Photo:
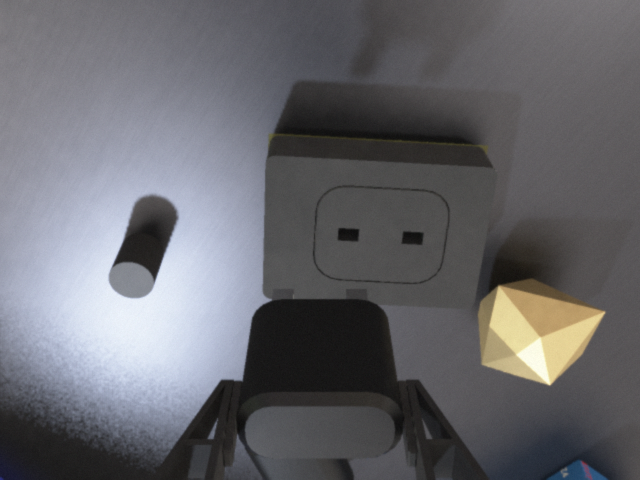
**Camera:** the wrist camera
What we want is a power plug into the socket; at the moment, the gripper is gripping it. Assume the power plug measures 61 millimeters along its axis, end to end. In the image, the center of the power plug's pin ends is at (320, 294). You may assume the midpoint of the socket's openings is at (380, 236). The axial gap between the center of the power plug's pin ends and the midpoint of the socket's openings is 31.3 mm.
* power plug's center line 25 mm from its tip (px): (320, 342)
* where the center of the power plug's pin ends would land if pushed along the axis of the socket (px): (320, 246)
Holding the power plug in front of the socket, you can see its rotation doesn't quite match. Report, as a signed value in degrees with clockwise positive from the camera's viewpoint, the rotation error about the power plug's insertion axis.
-3 degrees
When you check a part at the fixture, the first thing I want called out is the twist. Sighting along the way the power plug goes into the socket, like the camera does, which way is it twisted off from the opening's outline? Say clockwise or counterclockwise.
counterclockwise
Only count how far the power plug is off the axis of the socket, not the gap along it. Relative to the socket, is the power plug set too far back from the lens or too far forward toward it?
Too far back from the lens, 2 mm.
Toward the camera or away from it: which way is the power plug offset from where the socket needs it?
Away
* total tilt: 0°
